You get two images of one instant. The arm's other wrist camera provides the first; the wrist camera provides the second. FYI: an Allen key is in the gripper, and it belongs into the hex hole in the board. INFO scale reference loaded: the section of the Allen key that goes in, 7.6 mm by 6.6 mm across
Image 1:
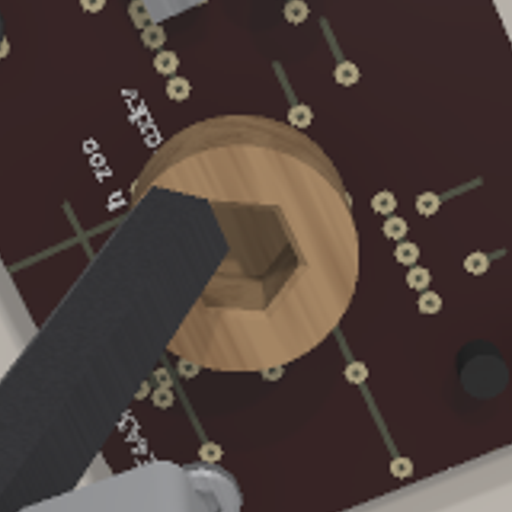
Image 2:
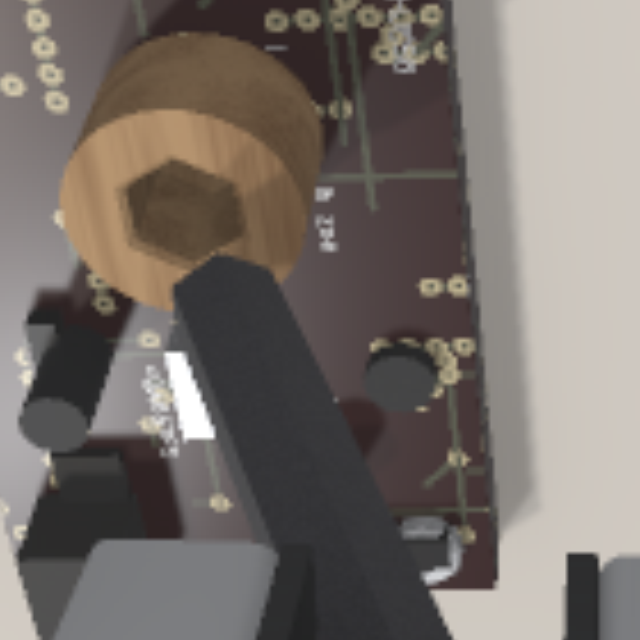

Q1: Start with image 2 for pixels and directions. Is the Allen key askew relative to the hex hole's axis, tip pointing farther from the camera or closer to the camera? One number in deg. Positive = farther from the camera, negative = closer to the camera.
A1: 13
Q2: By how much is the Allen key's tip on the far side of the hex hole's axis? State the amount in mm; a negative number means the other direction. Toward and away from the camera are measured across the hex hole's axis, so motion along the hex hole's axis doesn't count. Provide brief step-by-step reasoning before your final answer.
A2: Image 2: tip at [222, 299], hex hole at [183, 215]
Image 1: tip at [177, 232], hex hole at [239, 261]
Let g be the gap along the axis, d the offset away from image 2's camera, and s the offset to the right in image 2
s ≈ 4.0 mm
In image 2 it looks 4.5 mm out along the axis: 0.59 g + 0.81 d - 0.02 s = 4.5
In image 1 it looks -2.1 mm out along the axis: 0.28 g - 0.96 d + 0.02 s = -2.1
Solving: g = 3.3 mm, d = 3.2 mm
=> 3.2
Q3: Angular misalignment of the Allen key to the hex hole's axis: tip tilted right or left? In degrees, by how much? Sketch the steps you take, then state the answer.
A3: Tip at [222, 299]
30 mm back along its center line: [339, 567]
If it were straight, that would be at [133, 632]
The difference has a component of 177.9 px right
At about 18.76 px/mm, that's 177.9 / 18.76 = 9.5 mm
Its tail end leans asin(9.5 / 30) = 18° that way, so its tip points left
=> left, 18 degrees
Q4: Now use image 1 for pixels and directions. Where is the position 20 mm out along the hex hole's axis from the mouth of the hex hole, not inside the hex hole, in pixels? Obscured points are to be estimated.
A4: [241, 356]
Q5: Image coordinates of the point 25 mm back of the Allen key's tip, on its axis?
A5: [32, 437]
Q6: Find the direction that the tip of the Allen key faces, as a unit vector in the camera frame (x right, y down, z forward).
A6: [0.40, -0.50, 0.77]
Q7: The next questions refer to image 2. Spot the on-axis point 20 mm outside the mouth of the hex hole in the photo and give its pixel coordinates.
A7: [122, 409]
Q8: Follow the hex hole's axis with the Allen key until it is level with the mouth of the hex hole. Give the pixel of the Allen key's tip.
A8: [230, 269]
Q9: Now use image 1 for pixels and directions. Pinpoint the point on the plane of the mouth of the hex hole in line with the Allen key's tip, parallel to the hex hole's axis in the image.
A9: [178, 219]
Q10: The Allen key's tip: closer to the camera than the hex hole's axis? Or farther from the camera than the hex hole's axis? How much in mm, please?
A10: closer, 2.9 mm
